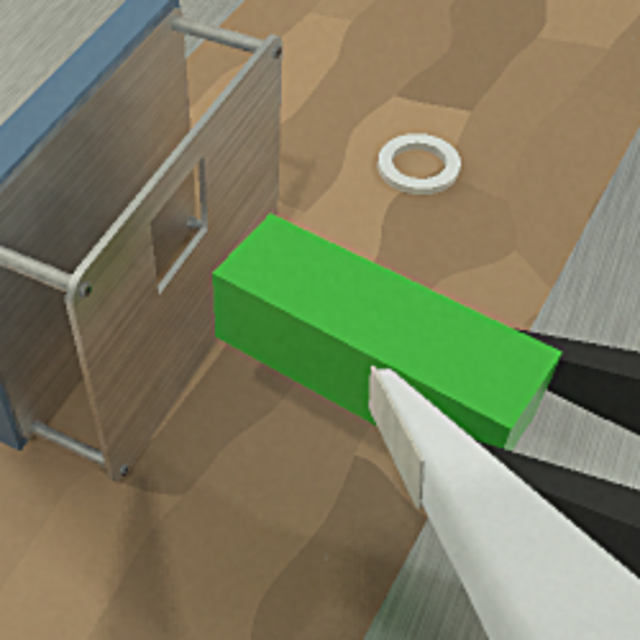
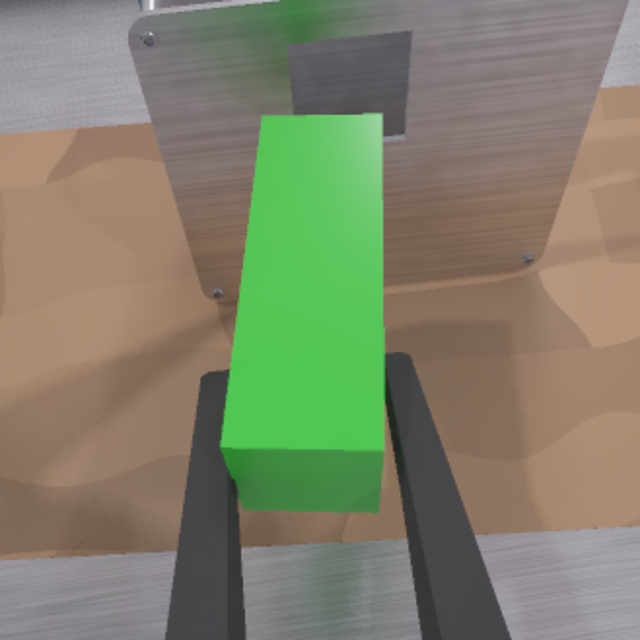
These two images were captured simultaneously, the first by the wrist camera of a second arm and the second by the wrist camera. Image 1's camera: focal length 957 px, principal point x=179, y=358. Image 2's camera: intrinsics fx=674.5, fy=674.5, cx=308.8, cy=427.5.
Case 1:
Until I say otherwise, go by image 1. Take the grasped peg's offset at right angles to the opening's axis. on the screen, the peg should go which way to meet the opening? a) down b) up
b
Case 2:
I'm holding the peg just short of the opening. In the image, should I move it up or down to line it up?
up
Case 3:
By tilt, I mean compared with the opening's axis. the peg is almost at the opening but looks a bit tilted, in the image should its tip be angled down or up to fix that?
its tip should be angled down.
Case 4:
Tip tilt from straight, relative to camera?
5° away from the camera.
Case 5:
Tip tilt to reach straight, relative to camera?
5° toward the camera.
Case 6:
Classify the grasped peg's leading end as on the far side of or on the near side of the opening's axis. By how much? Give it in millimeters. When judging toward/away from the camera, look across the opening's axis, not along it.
6.5 mm to the near side
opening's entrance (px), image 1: x=181, y=226
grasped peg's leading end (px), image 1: x=242, y=276
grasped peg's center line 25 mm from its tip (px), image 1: x=314, y=313
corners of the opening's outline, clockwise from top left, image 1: x=203, y=154, x=208, y=229, x=158, y=295, x=150, y=222
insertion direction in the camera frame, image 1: [-0.87, -0.36, 0.34]
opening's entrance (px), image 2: x=350, y=95
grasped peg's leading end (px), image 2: x=323, y=164
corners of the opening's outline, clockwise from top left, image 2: x=286, y=44, x=413, y=30, x=405, y=139, x=296, y=151
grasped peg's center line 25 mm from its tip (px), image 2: x=319, y=236
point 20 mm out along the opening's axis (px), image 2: x=359, y=143
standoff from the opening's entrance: 26.7 mm
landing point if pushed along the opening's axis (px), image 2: x=314, y=99
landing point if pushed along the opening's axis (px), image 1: x=164, y=246
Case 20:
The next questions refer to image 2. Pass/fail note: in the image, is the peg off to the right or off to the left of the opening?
Off to the left
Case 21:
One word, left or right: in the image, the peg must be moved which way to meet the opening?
right
